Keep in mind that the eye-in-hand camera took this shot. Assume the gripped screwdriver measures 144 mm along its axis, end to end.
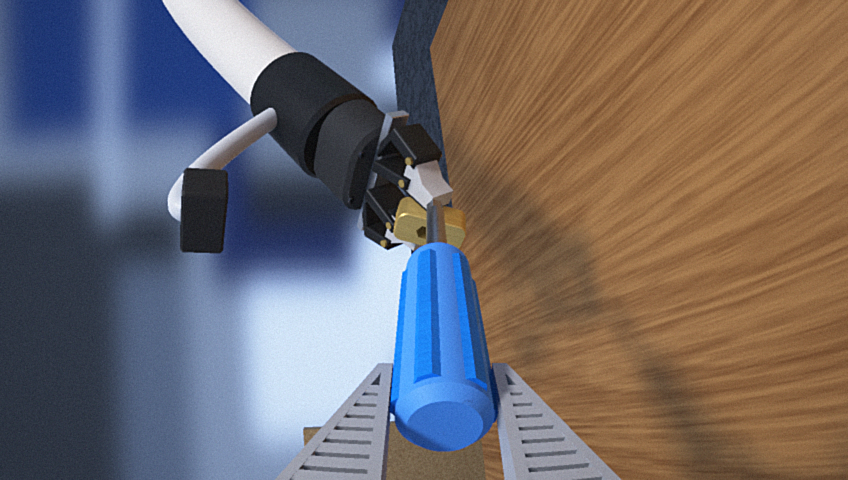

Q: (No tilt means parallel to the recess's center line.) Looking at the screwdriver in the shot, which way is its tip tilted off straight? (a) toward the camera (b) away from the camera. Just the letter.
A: b

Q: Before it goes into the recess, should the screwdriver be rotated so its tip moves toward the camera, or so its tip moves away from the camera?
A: It should be rotated so its tip moves toward the camera.

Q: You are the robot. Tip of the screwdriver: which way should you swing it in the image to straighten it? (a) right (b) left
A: a

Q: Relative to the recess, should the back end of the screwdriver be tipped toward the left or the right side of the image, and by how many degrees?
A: Toward the left side, 2 degrees

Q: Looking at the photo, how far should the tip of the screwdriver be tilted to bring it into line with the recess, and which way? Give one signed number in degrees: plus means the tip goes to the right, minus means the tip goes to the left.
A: 2°

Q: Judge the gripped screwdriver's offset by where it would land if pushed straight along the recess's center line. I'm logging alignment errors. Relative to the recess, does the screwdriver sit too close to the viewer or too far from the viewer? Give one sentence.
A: It sits too close to the viewer.

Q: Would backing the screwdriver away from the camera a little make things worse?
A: No

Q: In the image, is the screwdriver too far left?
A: No

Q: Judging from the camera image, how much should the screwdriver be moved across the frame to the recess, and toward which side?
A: 4 mm toward the left
